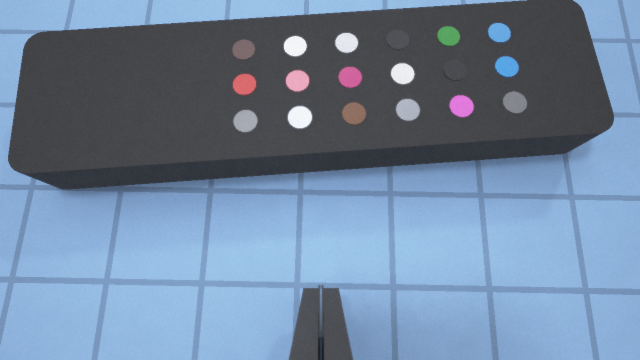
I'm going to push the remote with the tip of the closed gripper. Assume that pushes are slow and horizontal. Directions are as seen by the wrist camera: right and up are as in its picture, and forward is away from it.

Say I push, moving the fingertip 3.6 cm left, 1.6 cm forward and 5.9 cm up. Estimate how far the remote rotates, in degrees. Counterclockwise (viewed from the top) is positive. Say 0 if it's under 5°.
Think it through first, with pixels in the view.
The push goes from [321, 307] to [213, 112].
In the view, it goes mostly up.
The center of mass is at [311, 94]. Projected to the push's height, it's at [311, 99].
The push's line passes left of the center of mass.
Pushing up, left of the center of mass, turns it clockwise.
Answer: -17
